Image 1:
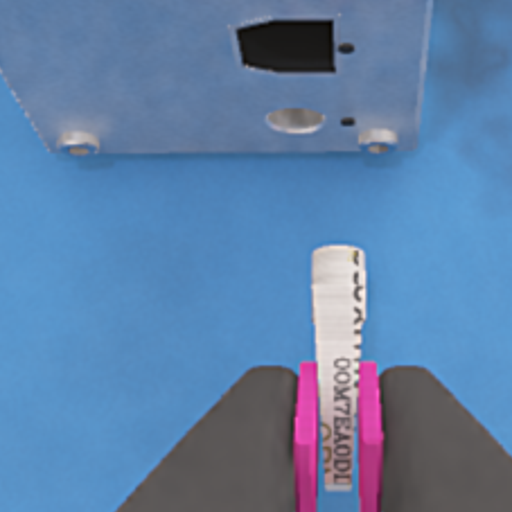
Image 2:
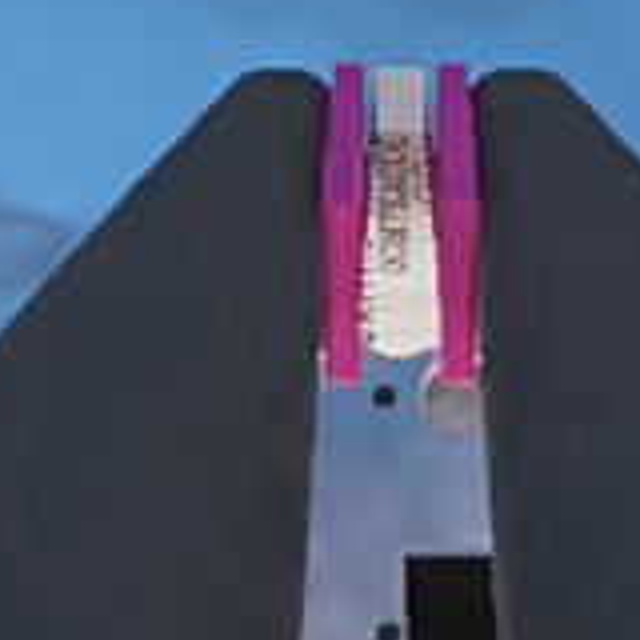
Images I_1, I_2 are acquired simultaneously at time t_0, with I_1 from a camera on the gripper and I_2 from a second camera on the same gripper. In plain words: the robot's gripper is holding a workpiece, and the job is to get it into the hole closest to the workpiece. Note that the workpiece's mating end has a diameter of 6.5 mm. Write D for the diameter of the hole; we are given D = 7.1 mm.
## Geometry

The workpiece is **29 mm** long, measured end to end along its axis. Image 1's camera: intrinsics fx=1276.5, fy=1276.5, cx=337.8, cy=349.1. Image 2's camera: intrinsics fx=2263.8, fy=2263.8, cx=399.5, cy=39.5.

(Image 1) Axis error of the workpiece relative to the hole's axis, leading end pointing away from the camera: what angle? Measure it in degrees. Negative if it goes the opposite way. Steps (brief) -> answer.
If it were straight, the workpiece would be seen about 72° from end-on
It's seen about 72° from end-on
Its back end leans 72 - 72 = 0°
Answer: 0
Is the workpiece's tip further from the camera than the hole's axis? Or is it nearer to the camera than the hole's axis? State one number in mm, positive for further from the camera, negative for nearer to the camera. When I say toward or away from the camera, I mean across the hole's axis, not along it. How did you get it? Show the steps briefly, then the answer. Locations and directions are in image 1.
Image 1: leading end at (338, 253), hole at (295, 120)
Image 2: leading end at (400, 319), hole at (466, 396)
Let g be the gap along the axis, d the offset away from image 1's camera, and s the offset to the right in image 1
s ≈ 5.4 mm
In image 1 it looks 16.1 mm out along the axis: 0.91 g + 0.4 d - 0.01 s = 16.1
In image 2 it looks 5.4 mm out along the axis: 0.46 g + 0.89 d - 0.04 s = 5.4
Solving: g = 19.4 mm, d = -3.7 mm
Answer: -3.7
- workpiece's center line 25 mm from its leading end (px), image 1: (338, 454)
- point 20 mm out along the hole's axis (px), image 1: (294, 268)
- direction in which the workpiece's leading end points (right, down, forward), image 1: [0.00, -0.97, 0.24]
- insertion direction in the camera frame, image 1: [0.00, -0.97, 0.24]
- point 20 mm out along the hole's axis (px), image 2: (472, 274)
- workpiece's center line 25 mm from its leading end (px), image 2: (400, 133)
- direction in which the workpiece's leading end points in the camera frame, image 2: [0.00, 0.59, 0.81]
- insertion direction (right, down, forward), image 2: [0.00, 0.59, 0.81]
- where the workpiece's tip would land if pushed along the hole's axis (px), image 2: (400, 433)
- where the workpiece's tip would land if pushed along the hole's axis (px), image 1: (338, 109)
